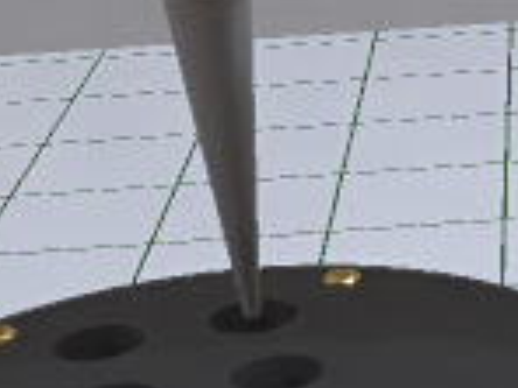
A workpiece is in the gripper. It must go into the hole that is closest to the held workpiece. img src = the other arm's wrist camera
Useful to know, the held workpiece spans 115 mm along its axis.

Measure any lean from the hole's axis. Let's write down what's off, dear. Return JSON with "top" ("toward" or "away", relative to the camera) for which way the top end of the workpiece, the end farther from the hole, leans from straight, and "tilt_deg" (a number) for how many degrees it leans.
{"top": "toward", "tilt_deg": 15}

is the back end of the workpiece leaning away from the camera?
no

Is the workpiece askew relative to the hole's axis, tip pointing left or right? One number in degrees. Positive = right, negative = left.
0
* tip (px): (252, 313)
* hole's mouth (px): (253, 316)
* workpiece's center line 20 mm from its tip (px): (233, 178)
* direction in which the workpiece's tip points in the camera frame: [-0.02, 0.77, 0.63]
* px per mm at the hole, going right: 8.2

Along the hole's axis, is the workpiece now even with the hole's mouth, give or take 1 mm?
yes
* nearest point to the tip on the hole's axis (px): (252, 313)
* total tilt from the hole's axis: 15 degrees
